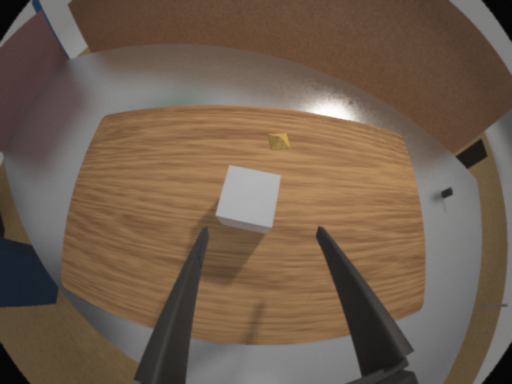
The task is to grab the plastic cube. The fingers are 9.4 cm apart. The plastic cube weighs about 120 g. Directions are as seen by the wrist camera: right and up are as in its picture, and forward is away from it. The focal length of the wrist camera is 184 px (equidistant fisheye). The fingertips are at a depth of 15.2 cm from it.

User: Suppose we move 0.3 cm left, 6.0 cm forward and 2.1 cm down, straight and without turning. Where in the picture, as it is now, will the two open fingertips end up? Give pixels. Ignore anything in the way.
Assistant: [219, 238] and [297, 237]

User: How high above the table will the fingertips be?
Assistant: -0.4 cm

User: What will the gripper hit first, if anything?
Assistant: The table
